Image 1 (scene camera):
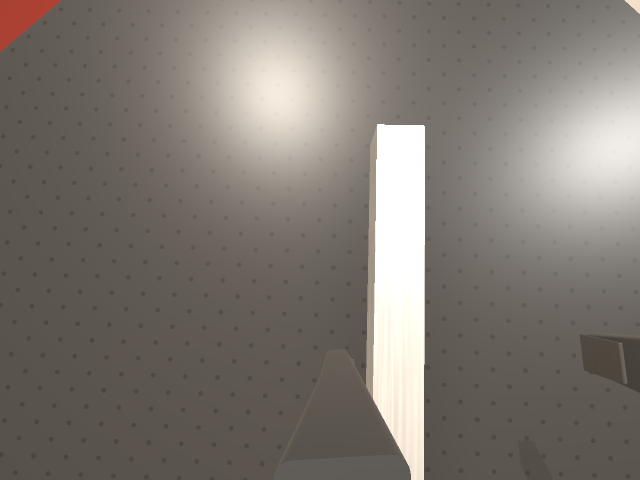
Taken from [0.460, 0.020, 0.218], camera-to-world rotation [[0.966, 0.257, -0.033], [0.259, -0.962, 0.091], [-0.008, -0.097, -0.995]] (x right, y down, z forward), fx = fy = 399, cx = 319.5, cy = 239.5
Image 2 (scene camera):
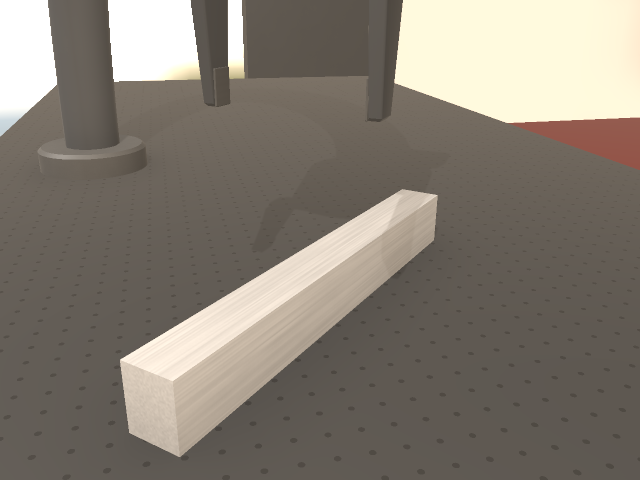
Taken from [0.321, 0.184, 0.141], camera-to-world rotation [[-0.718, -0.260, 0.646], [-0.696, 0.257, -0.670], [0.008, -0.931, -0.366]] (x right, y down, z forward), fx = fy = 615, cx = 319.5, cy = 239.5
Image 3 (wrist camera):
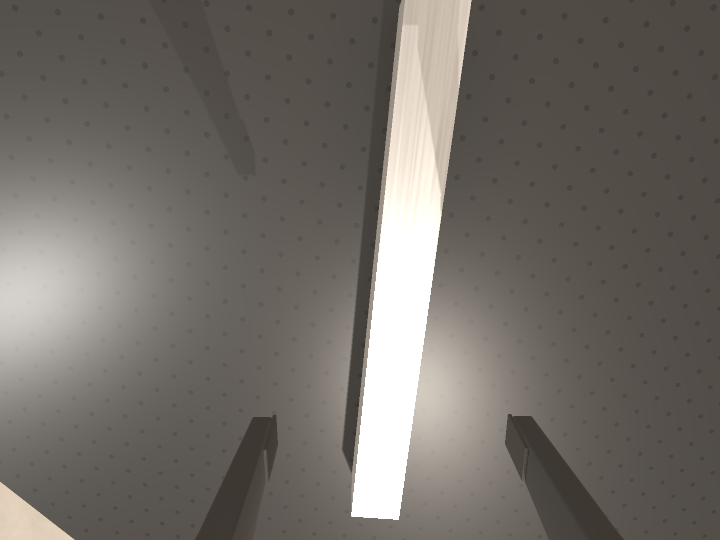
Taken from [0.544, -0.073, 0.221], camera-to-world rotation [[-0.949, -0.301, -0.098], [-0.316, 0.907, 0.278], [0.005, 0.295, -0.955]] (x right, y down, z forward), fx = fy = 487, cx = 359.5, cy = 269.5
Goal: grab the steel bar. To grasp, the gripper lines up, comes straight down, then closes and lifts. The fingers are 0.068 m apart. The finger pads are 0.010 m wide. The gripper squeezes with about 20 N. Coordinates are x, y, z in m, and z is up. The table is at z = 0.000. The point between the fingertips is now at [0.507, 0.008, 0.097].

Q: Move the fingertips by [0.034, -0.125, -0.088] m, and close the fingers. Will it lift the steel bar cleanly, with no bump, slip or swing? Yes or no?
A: No

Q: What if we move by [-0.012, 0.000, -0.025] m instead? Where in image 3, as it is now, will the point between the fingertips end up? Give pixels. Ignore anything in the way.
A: [419, 395]

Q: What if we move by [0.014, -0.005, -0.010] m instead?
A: [351, 386]

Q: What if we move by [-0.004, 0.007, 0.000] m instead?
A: [397, 452]

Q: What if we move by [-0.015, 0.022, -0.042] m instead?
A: [402, 421]
